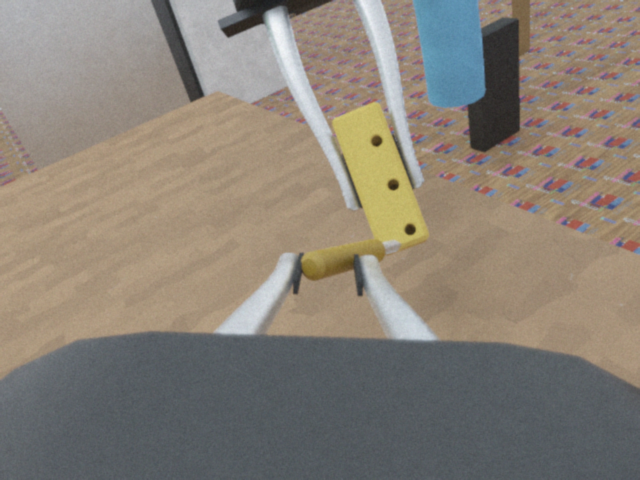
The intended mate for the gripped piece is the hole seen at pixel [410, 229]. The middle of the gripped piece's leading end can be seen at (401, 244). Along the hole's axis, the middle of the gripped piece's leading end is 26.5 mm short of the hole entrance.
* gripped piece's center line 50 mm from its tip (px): (345, 258)
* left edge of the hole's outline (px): (404, 229)
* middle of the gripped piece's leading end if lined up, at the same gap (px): (410, 225)
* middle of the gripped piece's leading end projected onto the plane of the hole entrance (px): (402, 246)
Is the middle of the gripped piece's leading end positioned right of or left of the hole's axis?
left
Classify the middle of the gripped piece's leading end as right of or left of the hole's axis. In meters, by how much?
left, 0.0040 m
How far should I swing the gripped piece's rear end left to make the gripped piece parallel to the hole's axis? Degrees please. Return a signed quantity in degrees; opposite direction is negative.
-22.5
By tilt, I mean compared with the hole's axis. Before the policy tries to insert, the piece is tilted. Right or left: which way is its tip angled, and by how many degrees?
Right, 22.5 degrees
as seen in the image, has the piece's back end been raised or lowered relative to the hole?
it's been lowered.
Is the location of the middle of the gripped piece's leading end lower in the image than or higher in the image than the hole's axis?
lower
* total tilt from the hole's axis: 23.9°
